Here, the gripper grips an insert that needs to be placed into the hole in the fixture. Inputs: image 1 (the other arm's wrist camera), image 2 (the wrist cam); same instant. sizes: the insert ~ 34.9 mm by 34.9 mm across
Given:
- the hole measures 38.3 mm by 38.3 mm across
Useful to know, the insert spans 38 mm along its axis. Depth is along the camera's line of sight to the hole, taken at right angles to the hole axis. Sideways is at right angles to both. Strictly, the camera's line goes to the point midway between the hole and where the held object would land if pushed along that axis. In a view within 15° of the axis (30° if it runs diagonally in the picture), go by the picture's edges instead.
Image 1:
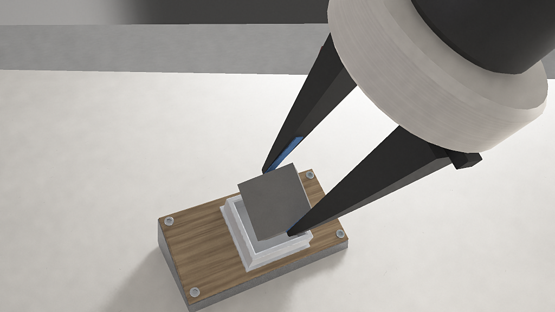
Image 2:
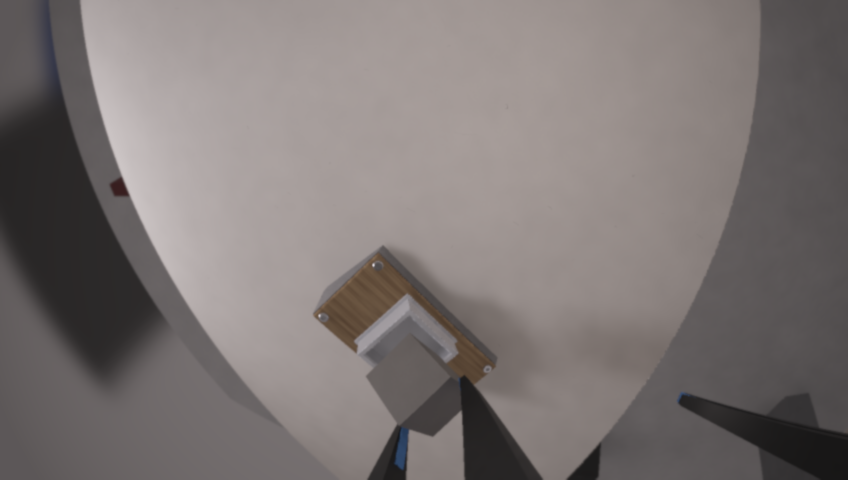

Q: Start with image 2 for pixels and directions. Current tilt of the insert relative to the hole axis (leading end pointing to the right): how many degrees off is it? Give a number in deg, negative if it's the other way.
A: -24
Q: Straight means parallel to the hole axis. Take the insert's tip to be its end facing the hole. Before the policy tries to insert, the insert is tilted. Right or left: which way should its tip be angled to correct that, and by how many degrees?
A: Right, 24 degrees
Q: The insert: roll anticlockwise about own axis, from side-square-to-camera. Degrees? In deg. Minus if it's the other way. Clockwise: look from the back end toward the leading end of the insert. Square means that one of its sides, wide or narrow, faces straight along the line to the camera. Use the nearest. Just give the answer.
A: +12
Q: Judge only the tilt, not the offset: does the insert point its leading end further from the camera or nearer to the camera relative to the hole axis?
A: nearer
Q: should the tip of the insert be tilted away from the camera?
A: yes
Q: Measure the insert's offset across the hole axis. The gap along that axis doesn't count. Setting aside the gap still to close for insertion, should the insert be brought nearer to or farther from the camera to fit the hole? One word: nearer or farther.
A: farther
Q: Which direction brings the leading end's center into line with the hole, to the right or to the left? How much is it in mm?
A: right, 3.3 mm
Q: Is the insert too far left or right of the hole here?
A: left
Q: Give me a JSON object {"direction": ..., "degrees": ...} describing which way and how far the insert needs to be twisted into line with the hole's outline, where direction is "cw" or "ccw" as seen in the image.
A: {"direction": "ccw", "degrees": 3}
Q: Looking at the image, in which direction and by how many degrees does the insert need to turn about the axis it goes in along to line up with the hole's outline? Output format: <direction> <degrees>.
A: counterclockwise 3
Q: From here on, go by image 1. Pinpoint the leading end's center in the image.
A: [282, 205]
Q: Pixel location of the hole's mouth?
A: [270, 217]
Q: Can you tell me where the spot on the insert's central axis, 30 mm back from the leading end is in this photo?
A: [277, 202]
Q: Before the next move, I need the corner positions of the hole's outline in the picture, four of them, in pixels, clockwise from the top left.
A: [233, 202], [282, 185], [306, 233], [255, 253]
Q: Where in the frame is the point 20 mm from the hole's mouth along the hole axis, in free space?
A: [276, 206]
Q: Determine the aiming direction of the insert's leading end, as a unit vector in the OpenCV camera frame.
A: [0.11, 0.16, 0.98]
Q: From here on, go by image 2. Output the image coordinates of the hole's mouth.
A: [408, 355]
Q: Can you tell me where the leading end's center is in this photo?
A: [404, 365]
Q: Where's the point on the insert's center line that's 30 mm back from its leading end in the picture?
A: [432, 400]
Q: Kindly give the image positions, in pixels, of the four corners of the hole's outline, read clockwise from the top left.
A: [365, 355], [409, 316], [450, 353], [407, 388]
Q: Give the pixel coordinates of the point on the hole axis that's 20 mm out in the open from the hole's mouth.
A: [410, 372]
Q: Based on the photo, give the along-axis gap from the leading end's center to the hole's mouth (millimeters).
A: 17.5 mm
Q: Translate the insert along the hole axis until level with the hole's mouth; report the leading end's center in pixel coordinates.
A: [402, 350]
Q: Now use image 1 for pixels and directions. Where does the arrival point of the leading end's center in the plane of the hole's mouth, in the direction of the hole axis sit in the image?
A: [276, 215]
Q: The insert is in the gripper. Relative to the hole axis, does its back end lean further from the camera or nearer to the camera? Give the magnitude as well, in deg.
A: nearer, 28°
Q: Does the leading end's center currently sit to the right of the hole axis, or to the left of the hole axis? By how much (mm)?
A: right, 2.8 mm
